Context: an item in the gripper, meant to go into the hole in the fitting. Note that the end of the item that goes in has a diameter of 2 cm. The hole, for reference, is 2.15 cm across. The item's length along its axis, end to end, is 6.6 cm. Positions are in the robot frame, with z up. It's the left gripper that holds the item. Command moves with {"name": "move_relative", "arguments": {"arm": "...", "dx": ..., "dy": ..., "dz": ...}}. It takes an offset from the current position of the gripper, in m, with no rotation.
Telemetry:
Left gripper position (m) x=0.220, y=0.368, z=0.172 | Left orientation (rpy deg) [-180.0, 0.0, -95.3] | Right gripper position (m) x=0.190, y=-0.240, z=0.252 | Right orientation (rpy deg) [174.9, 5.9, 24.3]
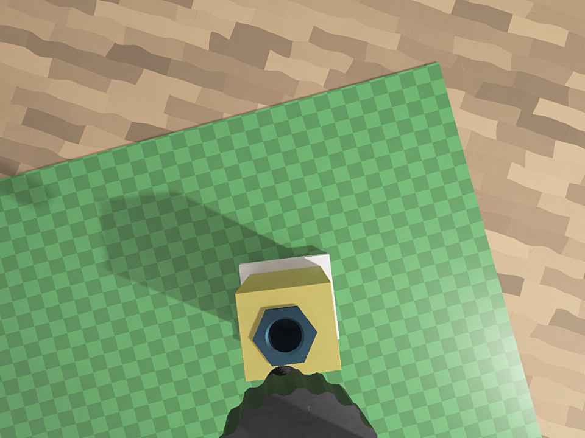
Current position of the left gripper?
x=0.220, y=0.368, z=0.172
